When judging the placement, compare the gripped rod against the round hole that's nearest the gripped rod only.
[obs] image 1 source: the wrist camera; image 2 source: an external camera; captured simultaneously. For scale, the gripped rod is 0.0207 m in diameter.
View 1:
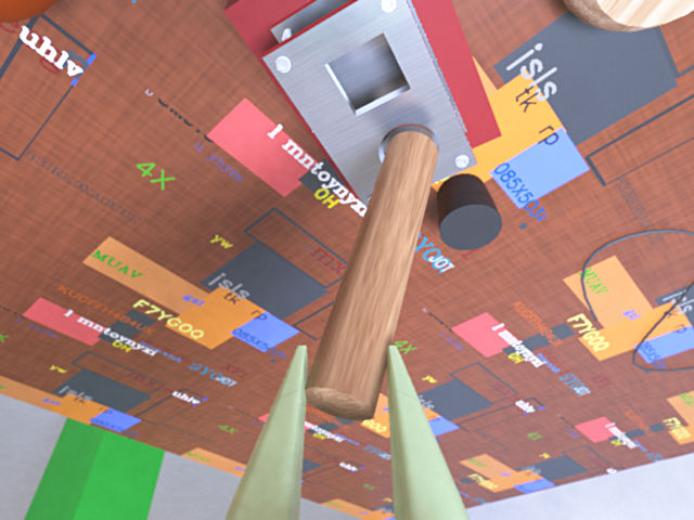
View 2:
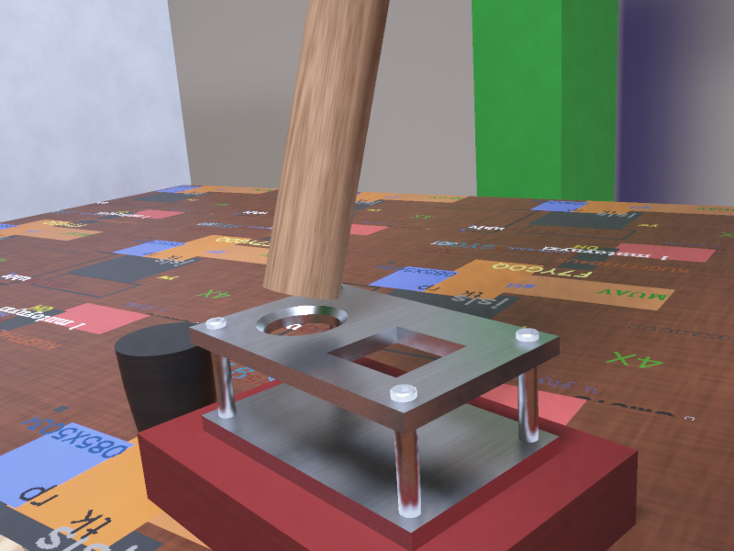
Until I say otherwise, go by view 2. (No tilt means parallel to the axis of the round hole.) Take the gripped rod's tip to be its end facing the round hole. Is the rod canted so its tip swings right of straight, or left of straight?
Left
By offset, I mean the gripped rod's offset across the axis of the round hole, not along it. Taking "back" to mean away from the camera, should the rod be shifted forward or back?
back
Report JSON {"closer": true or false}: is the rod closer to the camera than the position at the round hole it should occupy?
{"closer": true}
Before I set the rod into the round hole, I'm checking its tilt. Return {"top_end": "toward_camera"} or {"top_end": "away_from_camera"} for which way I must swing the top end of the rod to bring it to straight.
{"top_end": "toward_camera"}
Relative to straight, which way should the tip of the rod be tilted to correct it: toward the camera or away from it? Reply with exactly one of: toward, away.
away
